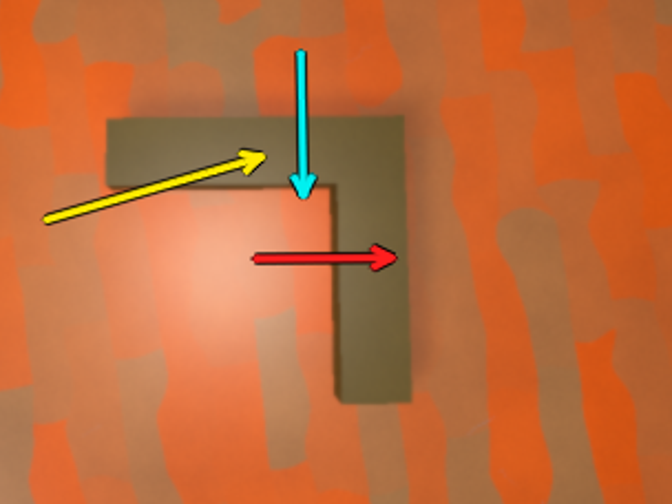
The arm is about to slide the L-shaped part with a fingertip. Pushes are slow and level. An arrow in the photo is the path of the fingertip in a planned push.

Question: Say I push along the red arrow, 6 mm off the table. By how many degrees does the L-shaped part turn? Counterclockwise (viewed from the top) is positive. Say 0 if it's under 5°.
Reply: 16
